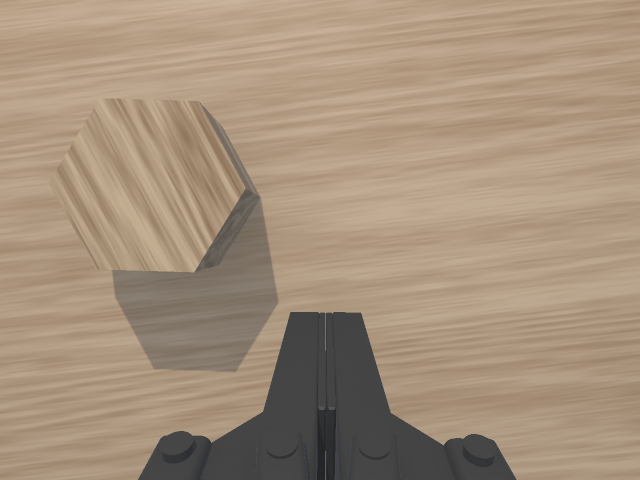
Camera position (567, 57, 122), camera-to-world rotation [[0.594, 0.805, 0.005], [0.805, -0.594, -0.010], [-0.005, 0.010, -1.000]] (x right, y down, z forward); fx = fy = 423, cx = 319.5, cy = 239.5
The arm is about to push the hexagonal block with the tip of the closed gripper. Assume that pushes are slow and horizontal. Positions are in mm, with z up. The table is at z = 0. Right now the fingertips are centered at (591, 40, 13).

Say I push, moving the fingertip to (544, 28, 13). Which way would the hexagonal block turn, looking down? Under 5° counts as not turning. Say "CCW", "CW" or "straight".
CW

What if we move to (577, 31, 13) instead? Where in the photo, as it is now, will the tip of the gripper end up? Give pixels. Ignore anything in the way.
(262, 325)

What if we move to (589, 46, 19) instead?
(340, 333)

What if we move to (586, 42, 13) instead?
(321, 329)

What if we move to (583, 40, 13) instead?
(305, 321)

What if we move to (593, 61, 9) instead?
(392, 304)
